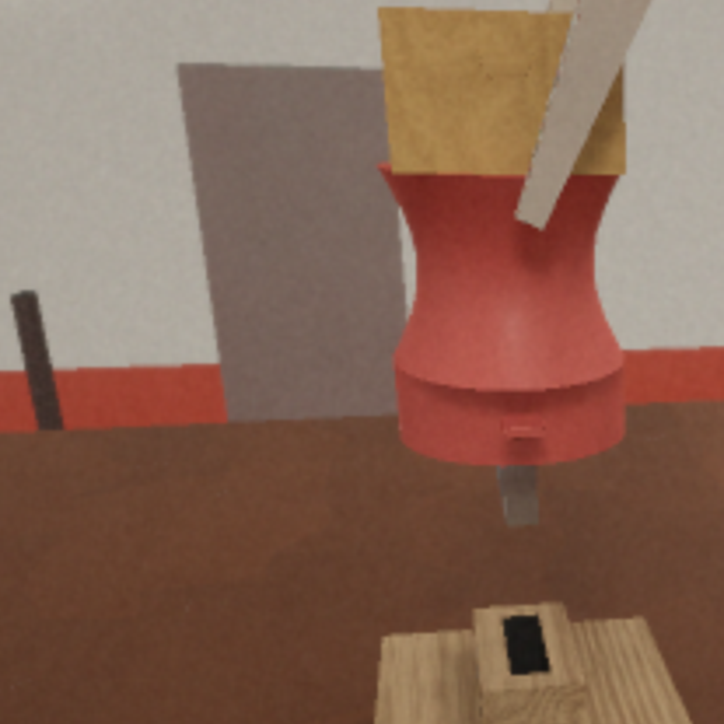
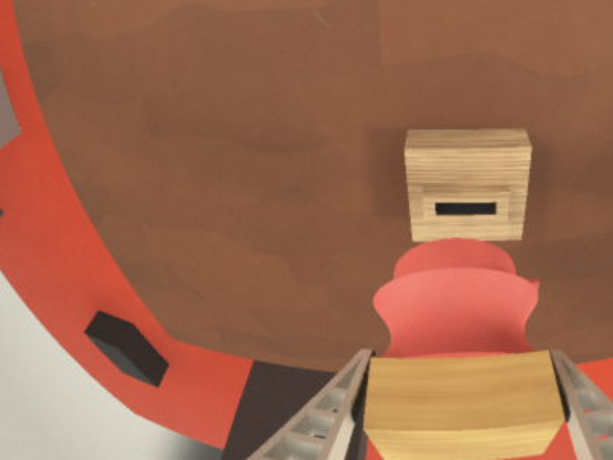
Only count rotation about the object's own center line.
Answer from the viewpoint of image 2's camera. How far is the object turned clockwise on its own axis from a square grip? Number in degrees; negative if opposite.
0
